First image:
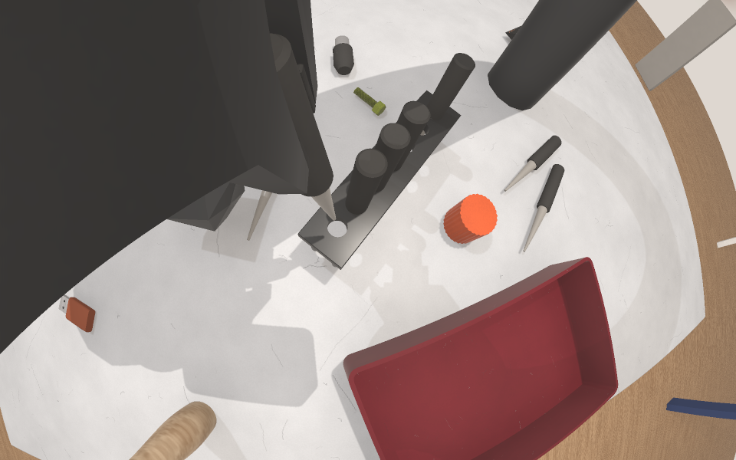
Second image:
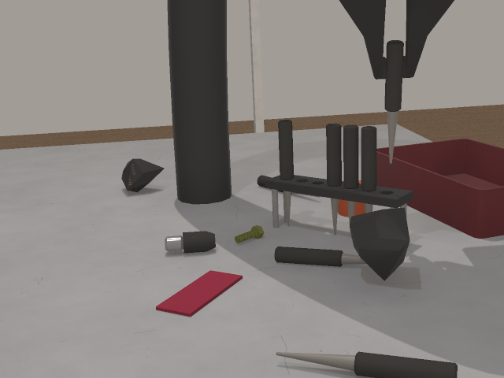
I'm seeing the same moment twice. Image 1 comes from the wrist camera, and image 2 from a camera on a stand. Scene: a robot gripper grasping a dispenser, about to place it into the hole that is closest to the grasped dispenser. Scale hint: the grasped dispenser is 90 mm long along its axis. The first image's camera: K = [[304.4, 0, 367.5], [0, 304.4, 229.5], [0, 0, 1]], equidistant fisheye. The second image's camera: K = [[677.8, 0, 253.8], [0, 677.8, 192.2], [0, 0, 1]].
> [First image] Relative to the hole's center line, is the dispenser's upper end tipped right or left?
Left
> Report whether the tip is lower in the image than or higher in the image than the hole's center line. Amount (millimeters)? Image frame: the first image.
Lower, 2.2 mm
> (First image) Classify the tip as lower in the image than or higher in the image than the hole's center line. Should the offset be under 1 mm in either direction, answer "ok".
Lower
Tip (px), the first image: (334, 218)
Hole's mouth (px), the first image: (337, 227)
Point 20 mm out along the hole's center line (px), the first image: (340, 215)
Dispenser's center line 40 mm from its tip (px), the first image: (314, 180)
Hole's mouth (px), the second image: (387, 192)
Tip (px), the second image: (390, 163)
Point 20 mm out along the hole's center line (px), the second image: (387, 166)
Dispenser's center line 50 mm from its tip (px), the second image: (393, 97)
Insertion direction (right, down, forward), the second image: [0.04, 0.96, 0.26]
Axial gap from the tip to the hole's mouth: 23.0 mm
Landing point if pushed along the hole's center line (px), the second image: (390, 193)
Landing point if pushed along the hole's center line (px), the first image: (332, 231)
